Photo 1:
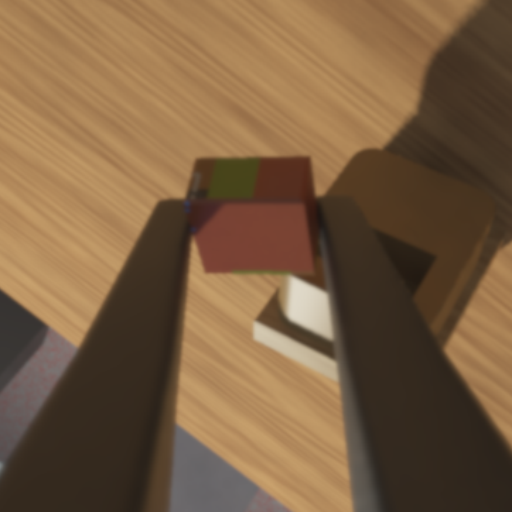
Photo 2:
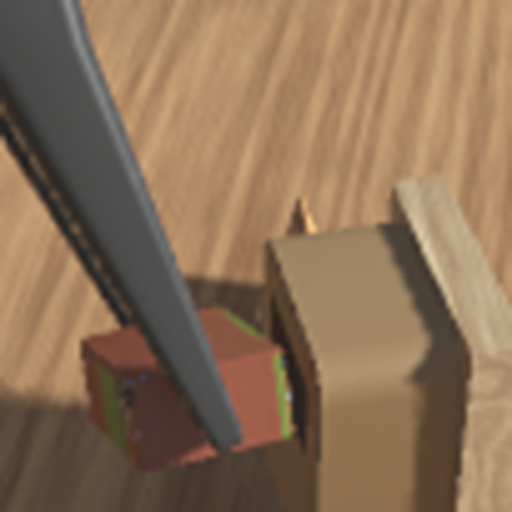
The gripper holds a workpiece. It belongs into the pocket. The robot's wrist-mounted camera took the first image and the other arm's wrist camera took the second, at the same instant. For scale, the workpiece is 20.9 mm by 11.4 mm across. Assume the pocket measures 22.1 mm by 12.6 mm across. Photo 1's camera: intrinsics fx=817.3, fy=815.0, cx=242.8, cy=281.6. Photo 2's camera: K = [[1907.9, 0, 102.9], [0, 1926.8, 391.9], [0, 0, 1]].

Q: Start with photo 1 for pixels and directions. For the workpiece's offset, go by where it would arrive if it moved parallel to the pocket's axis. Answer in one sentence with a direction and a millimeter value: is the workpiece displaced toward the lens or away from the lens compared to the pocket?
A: It is displaced 9 mm toward the lens.
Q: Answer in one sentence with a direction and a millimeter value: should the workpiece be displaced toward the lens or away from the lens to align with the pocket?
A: It should be displaced 9 mm away from the lens.
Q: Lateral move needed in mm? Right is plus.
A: 22 mm
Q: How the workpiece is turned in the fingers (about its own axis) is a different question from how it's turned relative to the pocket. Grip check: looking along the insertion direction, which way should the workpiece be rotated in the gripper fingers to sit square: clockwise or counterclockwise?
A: Counterclockwise
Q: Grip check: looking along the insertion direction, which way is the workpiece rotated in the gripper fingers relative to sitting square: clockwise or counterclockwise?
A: Clockwise
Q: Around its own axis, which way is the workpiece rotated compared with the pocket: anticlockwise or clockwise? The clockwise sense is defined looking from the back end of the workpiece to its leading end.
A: Anticlockwise
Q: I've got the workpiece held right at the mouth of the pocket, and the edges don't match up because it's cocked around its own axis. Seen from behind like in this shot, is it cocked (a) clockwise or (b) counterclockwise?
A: b
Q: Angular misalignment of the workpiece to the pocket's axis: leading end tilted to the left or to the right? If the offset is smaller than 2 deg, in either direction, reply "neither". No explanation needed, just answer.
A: Right
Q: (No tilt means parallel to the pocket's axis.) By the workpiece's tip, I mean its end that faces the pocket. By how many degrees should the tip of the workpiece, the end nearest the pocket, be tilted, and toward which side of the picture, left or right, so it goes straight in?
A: 9° to the left
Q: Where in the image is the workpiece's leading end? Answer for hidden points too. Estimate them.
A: x=263, y=253
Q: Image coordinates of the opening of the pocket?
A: x=374, y=254
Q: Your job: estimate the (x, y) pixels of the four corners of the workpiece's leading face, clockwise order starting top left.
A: x=218, y=233, x=317, y=233, x=311, y=274, x=209, y=273
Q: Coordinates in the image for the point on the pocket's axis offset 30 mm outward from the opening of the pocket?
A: x=396, y=149
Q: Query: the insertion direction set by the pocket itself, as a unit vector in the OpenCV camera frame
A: [0.01, 0.58, 0.81]
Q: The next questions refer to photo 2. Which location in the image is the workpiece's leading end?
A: x=259, y=368
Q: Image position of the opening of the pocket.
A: x=288, y=373
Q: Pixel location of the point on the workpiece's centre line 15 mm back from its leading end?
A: x=147, y=394
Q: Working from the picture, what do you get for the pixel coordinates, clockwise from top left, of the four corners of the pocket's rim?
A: x=271, y=289, x=308, y=392, x=306, y=461, x=270, y=357
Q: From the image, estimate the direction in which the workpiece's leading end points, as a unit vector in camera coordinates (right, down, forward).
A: [0.95, -0.22, 0.23]
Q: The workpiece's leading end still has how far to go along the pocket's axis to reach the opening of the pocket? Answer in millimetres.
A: 8 mm
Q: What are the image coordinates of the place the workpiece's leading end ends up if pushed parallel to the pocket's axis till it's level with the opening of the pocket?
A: x=320, y=359
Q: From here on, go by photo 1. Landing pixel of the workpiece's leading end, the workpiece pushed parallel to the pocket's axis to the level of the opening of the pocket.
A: x=262, y=277
